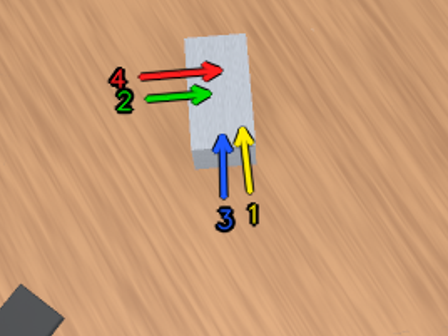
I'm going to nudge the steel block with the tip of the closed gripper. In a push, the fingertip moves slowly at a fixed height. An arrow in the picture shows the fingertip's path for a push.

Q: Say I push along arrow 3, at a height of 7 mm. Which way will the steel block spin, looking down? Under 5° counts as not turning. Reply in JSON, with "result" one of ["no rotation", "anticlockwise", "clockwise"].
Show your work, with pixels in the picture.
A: The push goes from (223, 196) to (222, 137).
In the picture, it goes mostly up.
The center of mass is at (220, 101). Projected to the push's height, it's at (221, 108).
The push's line passes through the center of mass.
Pushing up, through the center of mass, slides it with almost no turn.
Answer: {"result": "no rotation"}
